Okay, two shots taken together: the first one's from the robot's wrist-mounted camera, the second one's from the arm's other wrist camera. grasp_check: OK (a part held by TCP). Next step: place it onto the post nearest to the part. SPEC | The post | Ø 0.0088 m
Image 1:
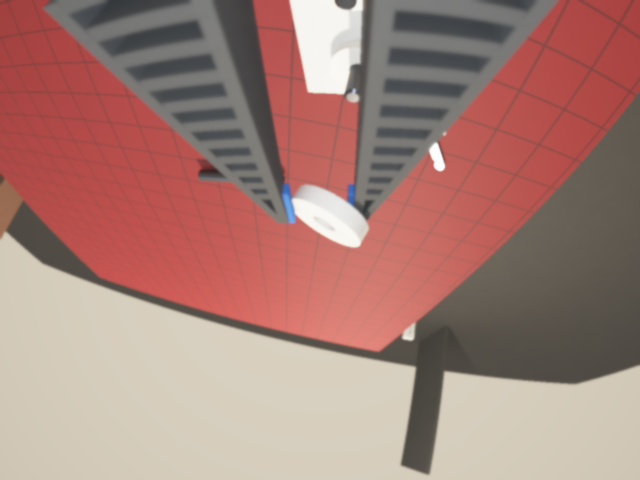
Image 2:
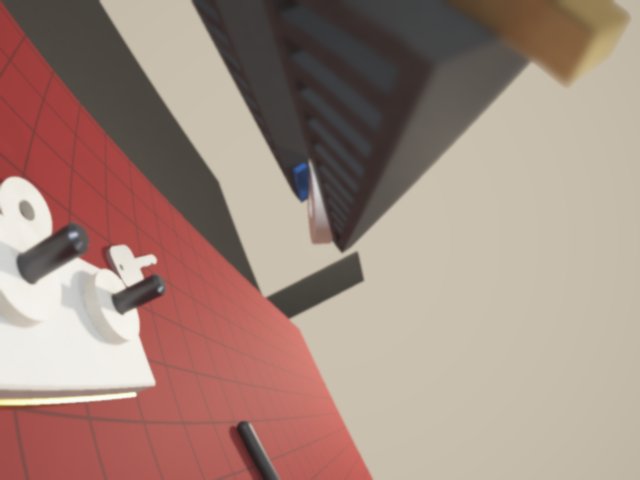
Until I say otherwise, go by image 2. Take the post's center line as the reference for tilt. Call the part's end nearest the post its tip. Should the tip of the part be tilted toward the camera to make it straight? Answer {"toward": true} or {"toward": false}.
{"toward": true}
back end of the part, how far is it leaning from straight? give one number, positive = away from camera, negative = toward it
-3.7°
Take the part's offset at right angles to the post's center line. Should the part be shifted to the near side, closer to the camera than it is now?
No
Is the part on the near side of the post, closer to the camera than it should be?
Yes
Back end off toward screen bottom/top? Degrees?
Toward screen bottom, 21.7°
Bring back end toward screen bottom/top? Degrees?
Toward screen top, 21.7°
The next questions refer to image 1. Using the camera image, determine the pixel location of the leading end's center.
(333, 209)
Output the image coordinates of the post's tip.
(352, 97)
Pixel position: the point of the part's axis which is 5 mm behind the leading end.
(326, 220)
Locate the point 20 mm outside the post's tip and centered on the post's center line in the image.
(346, 128)
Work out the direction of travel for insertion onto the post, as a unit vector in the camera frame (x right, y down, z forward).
[0.19, -0.90, 0.40]
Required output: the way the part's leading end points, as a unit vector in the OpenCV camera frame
[0.52, -0.83, 0.22]
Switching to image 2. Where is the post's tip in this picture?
(162, 282)
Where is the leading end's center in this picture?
(310, 204)
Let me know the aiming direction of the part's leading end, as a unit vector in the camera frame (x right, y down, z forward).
[-0.99, 0.05, -0.11]
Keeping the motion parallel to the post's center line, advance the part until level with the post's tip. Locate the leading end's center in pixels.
(158, 276)
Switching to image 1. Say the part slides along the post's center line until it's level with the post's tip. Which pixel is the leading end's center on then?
(356, 93)
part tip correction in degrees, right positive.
-19.8
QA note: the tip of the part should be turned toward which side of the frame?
Left
